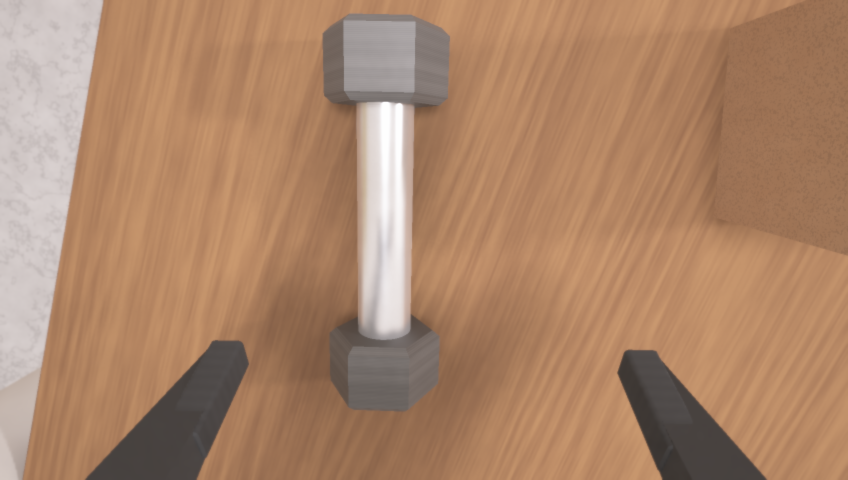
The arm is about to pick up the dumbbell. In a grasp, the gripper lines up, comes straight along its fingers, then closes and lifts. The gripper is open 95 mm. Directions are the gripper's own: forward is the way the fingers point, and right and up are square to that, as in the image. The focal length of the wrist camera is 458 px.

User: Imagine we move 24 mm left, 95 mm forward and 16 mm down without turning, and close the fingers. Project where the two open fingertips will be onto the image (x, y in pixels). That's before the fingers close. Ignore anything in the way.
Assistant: (276, 218) and (487, 222)

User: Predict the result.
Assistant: It's held firmly, and lifts cleanly.

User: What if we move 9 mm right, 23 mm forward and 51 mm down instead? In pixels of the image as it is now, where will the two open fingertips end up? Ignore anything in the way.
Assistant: (323, 407) and (590, 414)

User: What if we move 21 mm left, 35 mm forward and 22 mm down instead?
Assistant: (235, 321) and (510, 327)
